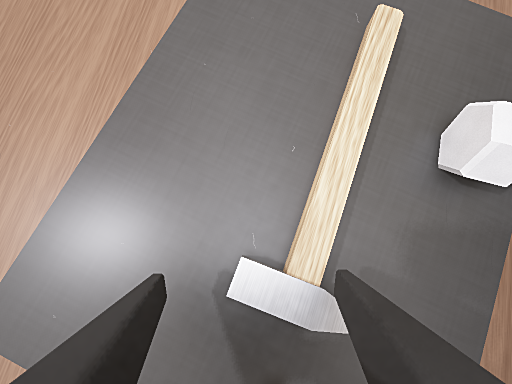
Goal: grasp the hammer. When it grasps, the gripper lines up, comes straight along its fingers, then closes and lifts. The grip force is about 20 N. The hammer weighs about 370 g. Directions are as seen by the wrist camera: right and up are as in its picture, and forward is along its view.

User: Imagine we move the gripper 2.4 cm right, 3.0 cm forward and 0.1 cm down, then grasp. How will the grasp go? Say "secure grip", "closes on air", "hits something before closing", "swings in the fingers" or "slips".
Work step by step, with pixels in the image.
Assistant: Open fingertips: (220, 270) and (357, 267)
Their height above the table: 1.1 cm
Way in: clear.
The fingers overlap it by 2.0 cm from their tips.
Width at the pads: 6.9 cm
Once gripped, the pads press on it about 10° from head-on.
Weight: about 370 g
Center of mass: (299, 270)
The pads can hold that.
Answer: secure grip
